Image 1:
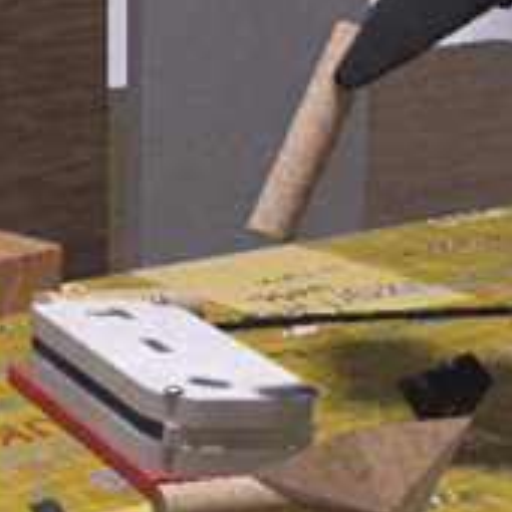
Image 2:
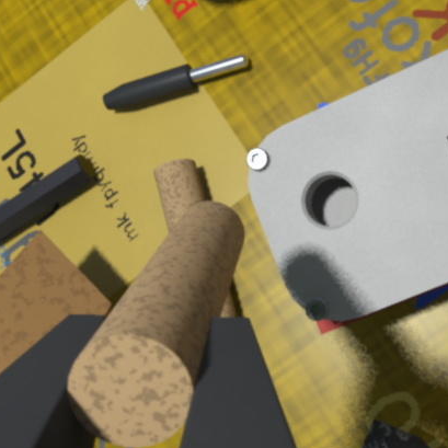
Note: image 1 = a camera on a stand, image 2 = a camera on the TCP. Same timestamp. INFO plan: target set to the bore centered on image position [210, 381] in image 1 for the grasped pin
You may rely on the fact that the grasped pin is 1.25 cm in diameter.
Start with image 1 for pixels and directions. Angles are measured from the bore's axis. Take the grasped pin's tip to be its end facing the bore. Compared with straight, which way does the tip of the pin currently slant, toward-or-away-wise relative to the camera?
Toward the camera

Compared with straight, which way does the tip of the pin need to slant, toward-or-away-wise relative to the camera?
Away from the camera

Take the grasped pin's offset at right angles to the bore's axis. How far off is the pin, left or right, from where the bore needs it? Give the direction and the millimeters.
10.6 mm right

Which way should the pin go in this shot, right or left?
It should go left.

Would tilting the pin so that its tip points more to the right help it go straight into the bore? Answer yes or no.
yes

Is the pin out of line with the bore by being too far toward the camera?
Yes

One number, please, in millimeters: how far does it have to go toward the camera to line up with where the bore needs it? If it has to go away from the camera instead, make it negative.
-12.9 mm
